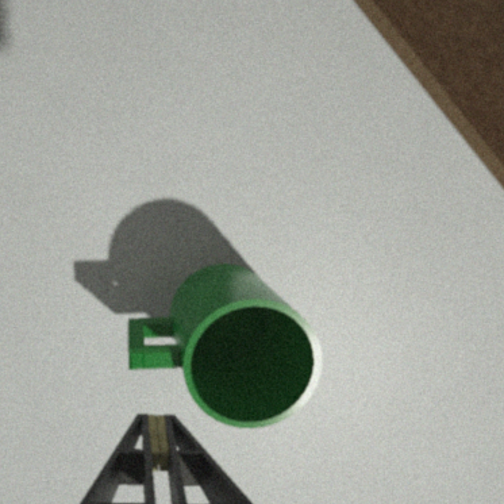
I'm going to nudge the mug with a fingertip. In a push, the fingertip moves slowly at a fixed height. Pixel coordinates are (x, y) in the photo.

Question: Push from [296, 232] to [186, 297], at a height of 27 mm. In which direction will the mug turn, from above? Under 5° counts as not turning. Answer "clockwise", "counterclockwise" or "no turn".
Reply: counterclockwise
